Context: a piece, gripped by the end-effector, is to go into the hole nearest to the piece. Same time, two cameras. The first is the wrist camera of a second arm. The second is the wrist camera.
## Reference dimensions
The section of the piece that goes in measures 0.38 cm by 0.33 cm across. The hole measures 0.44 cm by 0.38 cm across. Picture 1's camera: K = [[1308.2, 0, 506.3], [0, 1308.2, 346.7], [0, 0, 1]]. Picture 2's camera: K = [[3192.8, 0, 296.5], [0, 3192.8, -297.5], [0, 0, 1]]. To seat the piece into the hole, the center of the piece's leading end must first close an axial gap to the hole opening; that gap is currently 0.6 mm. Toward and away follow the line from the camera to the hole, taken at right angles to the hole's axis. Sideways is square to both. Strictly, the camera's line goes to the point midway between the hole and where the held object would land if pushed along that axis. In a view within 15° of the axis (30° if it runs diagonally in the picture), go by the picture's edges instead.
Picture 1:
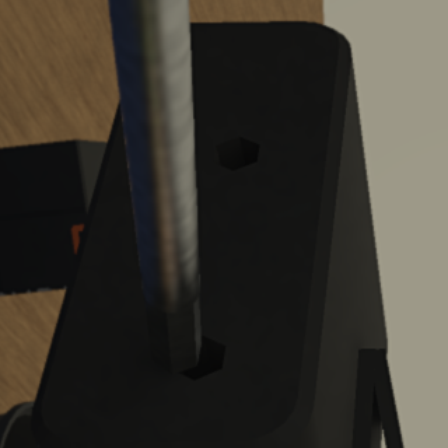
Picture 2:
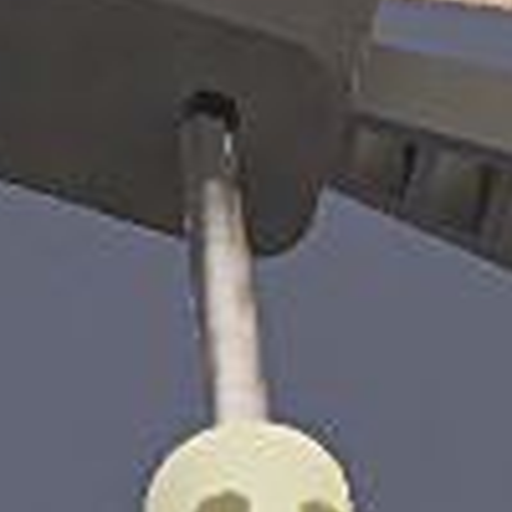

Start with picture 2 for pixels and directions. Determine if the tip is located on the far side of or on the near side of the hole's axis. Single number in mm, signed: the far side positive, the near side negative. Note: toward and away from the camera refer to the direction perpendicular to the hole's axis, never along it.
1.5

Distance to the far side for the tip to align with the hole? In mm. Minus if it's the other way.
-1.5

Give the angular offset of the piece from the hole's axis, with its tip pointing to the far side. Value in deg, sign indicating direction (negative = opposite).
12

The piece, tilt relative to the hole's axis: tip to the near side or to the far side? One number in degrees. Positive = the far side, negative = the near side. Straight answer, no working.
12

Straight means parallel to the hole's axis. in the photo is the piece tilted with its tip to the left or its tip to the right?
left

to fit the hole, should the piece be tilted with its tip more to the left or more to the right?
right

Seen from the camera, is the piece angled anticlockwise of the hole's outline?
No

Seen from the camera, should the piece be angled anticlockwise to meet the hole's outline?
Yes
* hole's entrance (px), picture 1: (198, 357)
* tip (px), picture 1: (176, 352)
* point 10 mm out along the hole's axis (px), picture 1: (171, 265)
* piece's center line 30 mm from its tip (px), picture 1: (157, 111)
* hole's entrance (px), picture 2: (211, 114)
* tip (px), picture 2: (204, 136)
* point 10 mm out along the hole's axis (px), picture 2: (179, 198)
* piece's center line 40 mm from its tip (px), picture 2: (240, 453)
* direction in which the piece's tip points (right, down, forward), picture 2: [-0.08, -0.33, 0.94]
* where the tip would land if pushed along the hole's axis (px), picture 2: (206, 131)
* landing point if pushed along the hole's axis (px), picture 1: (178, 357)
